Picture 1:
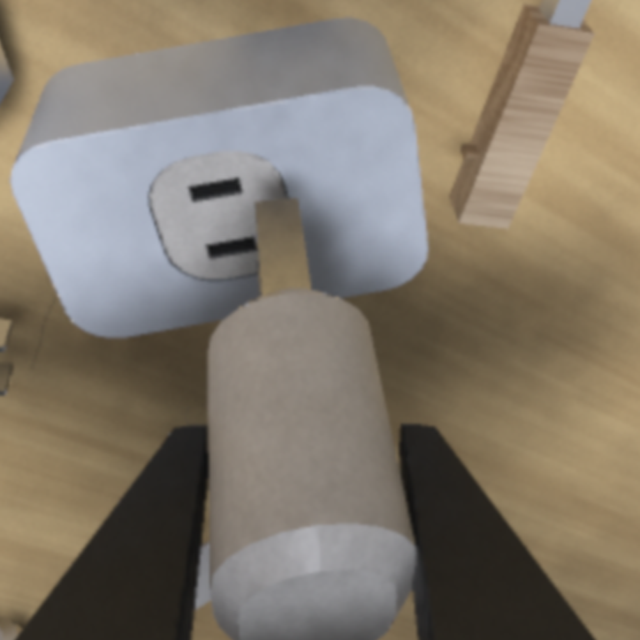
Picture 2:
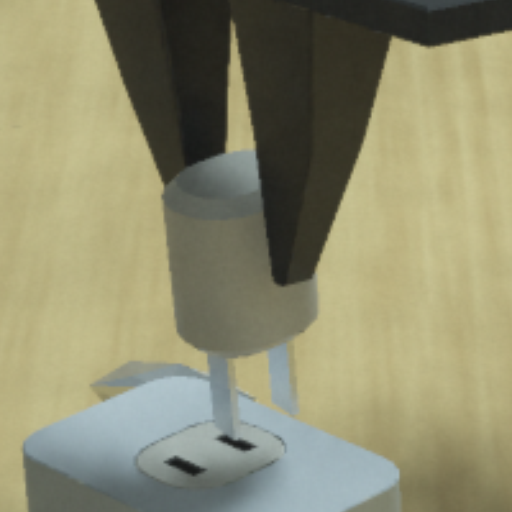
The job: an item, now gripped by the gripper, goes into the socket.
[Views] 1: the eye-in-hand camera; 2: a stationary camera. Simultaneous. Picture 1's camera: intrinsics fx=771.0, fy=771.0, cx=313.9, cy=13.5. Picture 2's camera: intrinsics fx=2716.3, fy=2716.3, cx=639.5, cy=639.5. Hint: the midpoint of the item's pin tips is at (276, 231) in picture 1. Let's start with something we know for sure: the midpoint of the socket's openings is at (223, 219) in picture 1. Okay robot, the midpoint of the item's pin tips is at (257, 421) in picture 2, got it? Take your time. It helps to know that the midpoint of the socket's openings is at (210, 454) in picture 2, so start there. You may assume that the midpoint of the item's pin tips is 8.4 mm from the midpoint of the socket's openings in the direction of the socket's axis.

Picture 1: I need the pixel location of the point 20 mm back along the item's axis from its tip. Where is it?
(289, 351)
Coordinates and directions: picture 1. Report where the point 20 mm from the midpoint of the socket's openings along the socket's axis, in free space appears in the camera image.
(222, 321)
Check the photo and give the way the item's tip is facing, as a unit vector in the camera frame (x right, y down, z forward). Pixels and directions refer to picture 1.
[-0.12, -0.53, 0.84]
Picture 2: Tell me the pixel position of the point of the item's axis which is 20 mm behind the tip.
(248, 323)
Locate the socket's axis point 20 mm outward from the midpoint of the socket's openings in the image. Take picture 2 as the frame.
(205, 354)
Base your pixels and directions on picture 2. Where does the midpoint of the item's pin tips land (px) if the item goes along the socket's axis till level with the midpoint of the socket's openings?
(258, 462)
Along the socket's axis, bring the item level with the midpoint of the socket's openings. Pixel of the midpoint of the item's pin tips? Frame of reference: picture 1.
(274, 193)
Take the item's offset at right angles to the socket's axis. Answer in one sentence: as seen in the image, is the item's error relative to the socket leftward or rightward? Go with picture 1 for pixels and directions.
Its error is rightward.
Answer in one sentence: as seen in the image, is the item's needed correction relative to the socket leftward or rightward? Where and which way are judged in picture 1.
Its needed correction is leftward.
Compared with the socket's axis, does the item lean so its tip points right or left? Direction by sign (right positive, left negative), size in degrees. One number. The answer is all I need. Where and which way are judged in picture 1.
-2
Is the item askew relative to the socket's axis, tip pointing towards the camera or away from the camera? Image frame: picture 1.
towards
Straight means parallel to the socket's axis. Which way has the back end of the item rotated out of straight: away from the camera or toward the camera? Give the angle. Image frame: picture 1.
Away from the camera, 4°
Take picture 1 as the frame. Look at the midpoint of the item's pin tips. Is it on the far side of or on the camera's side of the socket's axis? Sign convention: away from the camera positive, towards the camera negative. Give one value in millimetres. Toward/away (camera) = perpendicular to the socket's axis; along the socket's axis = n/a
-4.9
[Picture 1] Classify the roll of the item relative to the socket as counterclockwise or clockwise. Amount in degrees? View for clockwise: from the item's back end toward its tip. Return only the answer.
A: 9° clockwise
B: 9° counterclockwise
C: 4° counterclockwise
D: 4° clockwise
A
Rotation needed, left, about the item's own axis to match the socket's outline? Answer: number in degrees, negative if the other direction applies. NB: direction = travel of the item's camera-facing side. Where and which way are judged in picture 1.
9
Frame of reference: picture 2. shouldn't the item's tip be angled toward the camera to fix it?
yes
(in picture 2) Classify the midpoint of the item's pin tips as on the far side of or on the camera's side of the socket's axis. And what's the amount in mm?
4.1 mm to the camera's side
